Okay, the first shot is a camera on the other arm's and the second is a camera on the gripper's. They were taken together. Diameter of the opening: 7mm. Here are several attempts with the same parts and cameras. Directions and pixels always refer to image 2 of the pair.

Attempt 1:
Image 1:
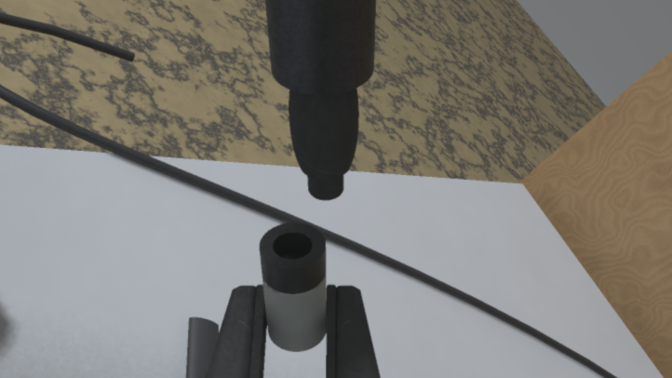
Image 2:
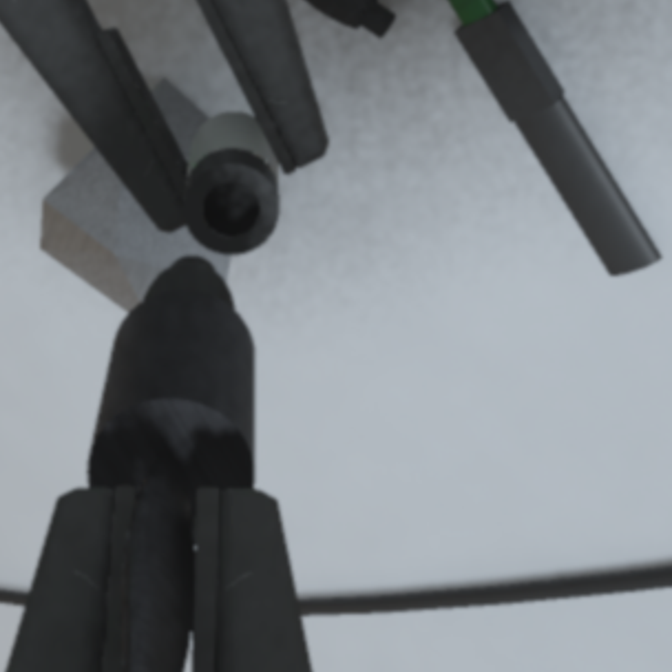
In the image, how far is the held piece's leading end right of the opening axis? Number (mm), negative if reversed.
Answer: -4.0

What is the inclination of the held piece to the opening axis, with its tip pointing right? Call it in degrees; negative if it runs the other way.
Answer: 0

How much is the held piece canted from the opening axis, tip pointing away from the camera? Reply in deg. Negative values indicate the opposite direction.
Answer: 1
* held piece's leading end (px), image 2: x=192, y=278
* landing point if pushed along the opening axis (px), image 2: x=195, y=245

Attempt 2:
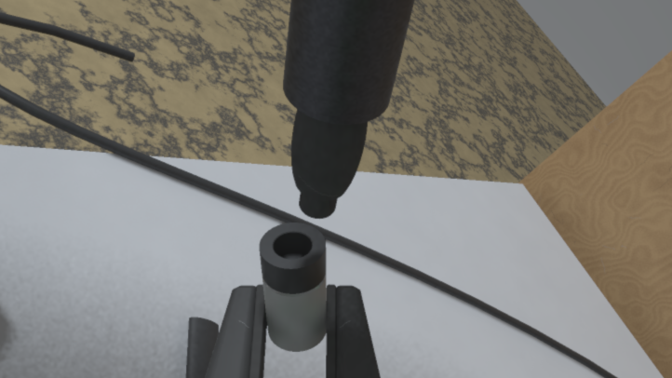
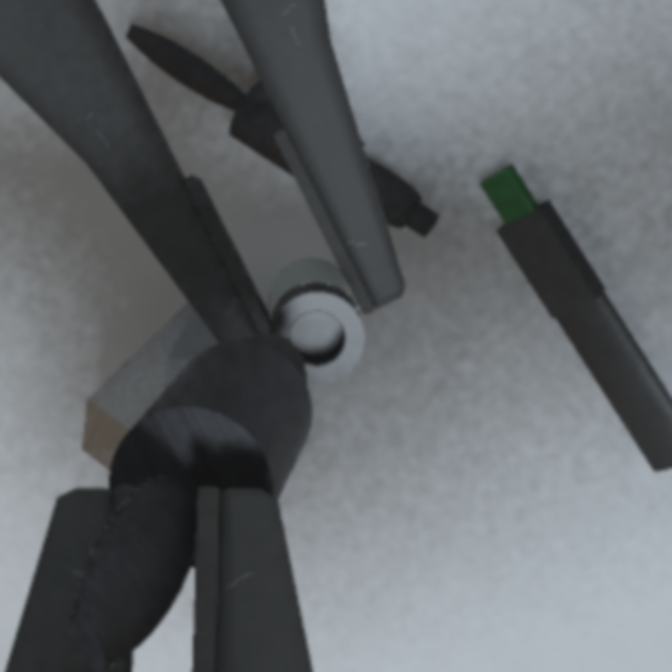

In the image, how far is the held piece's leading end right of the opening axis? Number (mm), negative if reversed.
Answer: -5.4

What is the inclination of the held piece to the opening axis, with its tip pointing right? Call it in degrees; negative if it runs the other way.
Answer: 9

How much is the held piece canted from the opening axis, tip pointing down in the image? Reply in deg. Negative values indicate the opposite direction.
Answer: 1
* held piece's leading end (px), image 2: x=275, y=359
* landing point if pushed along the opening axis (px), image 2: x=274, y=336

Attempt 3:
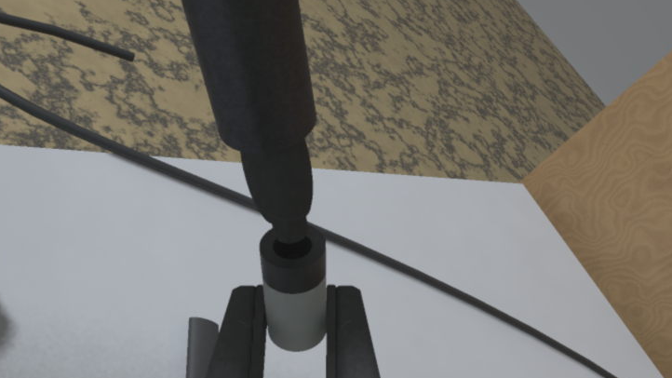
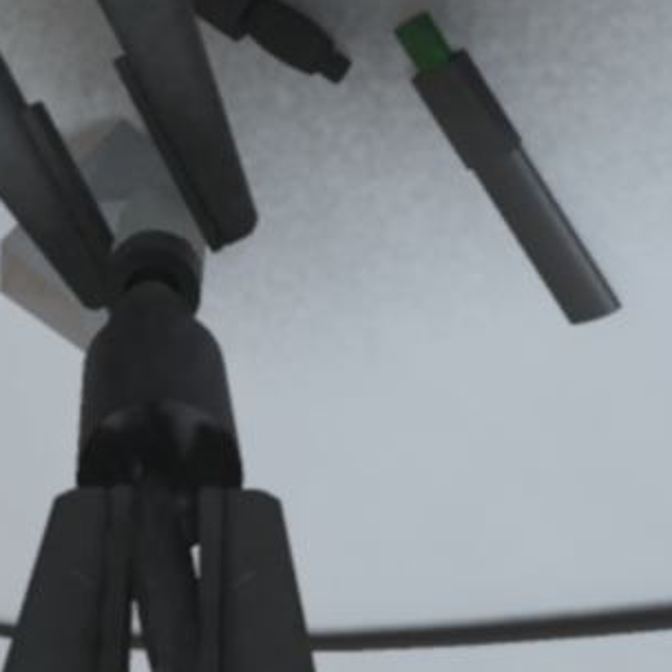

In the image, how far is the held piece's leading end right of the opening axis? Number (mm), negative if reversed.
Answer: 0.0

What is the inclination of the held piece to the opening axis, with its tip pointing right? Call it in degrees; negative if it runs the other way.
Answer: -4

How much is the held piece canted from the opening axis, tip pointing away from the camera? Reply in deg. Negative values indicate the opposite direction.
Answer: 5
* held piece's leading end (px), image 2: x=150, y=304
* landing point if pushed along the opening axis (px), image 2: x=152, y=294
